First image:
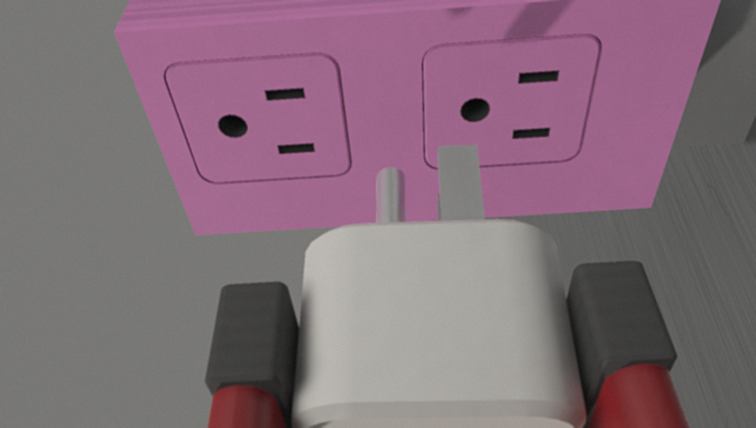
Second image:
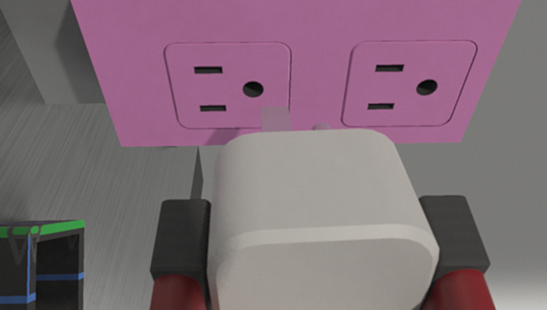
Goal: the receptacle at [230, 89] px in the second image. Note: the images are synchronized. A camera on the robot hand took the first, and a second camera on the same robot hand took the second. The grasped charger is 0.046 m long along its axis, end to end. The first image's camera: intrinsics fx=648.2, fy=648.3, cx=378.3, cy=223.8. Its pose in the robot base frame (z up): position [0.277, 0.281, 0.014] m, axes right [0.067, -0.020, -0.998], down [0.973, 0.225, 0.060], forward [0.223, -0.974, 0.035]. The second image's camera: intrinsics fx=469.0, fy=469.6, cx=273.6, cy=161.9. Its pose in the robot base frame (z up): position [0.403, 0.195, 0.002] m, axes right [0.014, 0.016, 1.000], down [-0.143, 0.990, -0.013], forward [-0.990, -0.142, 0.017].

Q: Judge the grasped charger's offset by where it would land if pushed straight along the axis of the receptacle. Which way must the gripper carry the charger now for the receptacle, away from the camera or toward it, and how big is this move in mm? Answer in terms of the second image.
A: Away from the camera, 1 mm.

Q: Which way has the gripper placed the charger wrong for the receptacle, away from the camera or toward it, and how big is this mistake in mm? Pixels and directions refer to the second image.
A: Toward the camera, 1 mm.

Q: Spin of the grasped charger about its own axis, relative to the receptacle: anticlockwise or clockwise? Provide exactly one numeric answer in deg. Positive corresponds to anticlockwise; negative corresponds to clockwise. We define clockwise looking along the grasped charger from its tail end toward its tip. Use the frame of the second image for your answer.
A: 0.1

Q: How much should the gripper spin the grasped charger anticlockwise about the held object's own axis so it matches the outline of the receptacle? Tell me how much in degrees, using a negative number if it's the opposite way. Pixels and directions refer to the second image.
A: -0.1

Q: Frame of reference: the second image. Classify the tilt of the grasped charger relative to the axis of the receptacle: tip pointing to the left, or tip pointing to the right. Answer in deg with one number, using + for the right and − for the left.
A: -2.1

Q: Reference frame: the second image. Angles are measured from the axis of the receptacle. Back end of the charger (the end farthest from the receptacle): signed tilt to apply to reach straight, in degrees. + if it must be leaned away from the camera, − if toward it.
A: 9.4°
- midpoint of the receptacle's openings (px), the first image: [506, 108]
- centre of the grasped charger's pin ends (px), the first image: [425, 172]
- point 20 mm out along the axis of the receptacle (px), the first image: [525, 181]
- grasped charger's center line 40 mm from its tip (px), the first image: [435, 404]
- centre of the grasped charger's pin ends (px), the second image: [296, 130]
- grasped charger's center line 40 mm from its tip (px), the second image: [318, 265]
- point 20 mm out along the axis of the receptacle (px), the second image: [227, 145]
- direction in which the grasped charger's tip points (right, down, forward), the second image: [-0.06, -0.63, 0.78]
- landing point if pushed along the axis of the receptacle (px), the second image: [292, 87]
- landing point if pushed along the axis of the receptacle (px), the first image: [419, 116]
